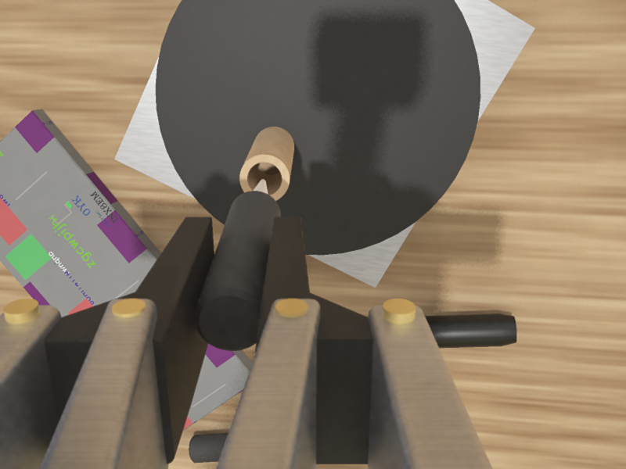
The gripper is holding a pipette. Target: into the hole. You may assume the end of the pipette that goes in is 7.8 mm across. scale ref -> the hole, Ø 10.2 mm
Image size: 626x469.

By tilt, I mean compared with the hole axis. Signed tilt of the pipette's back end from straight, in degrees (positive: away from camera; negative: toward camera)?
+3°
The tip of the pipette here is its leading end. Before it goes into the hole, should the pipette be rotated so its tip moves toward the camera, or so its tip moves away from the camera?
It should be rotated so its tip moves away from the camera.
